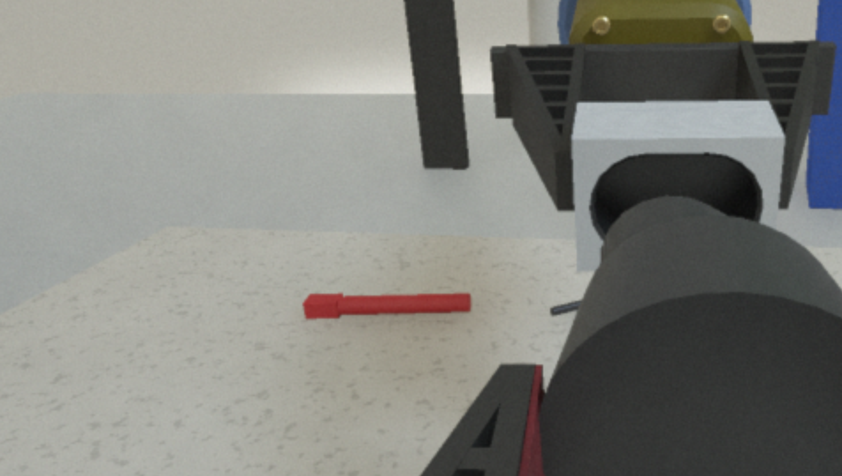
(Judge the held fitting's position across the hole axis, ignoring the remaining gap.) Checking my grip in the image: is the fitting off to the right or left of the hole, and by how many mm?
Right, 3.0 mm

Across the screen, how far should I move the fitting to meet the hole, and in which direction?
3.0 mm to the left

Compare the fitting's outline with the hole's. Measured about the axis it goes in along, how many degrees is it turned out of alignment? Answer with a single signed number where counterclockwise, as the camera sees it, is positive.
-31 degrees

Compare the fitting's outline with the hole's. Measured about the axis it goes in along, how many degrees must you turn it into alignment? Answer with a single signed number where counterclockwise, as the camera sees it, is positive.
+31 degrees

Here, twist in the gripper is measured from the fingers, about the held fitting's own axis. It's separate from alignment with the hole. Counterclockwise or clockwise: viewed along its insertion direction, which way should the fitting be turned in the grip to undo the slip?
It should be turned counterclockwise in the grip.

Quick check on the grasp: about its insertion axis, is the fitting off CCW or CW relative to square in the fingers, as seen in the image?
CW

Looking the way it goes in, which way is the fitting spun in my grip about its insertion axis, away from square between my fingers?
Clockwise

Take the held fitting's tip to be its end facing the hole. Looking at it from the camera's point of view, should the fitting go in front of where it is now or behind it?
behind

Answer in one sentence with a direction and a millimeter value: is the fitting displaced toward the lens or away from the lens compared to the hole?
It is displaced 11.4 mm toward the lens.
